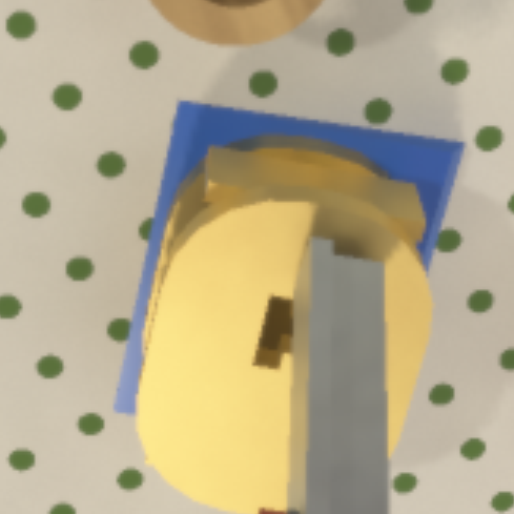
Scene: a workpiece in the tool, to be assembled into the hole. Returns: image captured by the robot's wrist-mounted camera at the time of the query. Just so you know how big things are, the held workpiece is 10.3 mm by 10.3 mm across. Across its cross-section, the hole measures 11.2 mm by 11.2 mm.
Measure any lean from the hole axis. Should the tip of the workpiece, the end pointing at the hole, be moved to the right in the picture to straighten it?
No

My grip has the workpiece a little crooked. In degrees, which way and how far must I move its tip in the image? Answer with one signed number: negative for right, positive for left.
7°

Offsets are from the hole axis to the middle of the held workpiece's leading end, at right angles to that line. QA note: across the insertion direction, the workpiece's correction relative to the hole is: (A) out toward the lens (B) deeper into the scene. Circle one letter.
B

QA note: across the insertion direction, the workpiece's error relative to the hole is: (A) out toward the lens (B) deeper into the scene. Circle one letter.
A

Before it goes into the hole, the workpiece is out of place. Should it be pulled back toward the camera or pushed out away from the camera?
Pushed out

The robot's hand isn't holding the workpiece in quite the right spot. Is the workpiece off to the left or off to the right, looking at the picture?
It's off to the right.

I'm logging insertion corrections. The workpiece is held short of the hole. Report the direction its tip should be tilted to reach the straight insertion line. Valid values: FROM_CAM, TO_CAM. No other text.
FROM_CAM

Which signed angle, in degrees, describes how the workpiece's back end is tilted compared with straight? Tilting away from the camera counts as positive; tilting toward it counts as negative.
+23°
